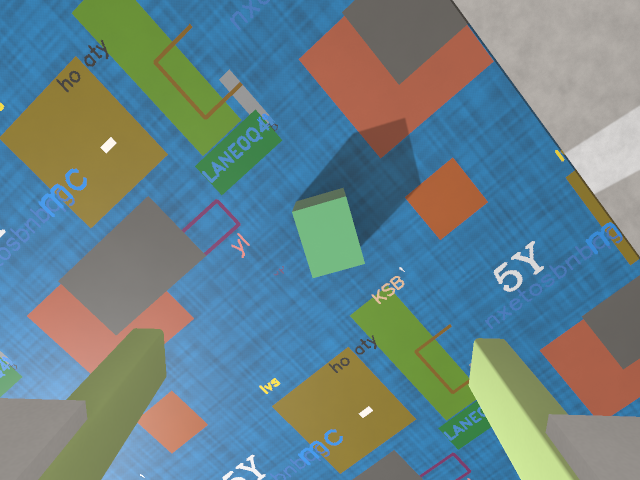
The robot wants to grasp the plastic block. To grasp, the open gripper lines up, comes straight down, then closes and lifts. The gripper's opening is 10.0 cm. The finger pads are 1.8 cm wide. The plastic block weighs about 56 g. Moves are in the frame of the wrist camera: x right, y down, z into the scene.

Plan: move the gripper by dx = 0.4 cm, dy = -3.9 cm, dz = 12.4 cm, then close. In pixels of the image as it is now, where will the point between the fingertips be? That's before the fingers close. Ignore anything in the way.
[326, 238]

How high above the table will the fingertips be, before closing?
4.7 cm

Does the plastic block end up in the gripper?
No

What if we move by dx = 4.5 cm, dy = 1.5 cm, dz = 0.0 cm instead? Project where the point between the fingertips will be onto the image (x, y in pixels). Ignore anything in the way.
[455, 402]

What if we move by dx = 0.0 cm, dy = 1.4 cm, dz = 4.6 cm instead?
[318, 361]
